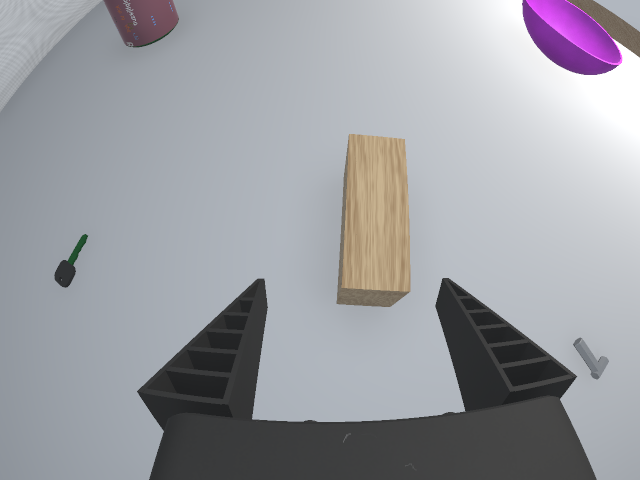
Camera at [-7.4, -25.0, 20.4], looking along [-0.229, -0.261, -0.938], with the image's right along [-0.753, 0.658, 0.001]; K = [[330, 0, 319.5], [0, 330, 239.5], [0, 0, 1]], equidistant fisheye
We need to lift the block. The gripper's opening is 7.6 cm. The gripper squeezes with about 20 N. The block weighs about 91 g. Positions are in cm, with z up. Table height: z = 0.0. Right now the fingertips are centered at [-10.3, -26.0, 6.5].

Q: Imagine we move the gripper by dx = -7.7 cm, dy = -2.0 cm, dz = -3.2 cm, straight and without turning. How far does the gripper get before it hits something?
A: About 6.7 cm

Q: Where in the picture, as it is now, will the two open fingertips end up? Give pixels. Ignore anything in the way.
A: [356, 193] and [474, 197]

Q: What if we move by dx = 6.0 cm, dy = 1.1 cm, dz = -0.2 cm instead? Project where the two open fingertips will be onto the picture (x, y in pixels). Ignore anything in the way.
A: [180, 396] and [355, 406]

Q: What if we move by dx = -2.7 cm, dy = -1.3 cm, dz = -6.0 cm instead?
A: [301, 268] and [420, 268]

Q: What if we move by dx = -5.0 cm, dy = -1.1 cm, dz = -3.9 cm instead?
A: [332, 235] and [456, 236]

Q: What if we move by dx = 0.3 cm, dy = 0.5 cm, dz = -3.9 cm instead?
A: [279, 317] and [417, 316]

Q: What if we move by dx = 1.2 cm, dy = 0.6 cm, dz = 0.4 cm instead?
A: [251, 320] and [433, 319]

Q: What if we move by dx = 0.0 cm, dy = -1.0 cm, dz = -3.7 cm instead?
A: [264, 292] and [403, 292]
